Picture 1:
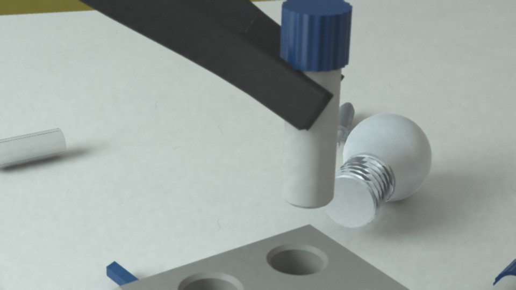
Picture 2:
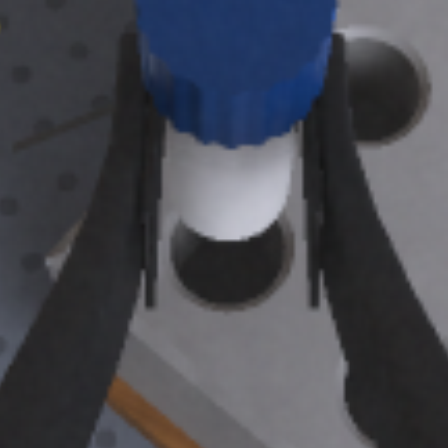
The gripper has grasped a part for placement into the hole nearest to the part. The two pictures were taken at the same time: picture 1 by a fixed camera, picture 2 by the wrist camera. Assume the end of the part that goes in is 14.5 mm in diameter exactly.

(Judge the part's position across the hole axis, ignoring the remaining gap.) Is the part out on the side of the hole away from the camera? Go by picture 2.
Yes

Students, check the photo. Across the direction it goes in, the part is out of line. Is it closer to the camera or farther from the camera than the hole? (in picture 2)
Farther
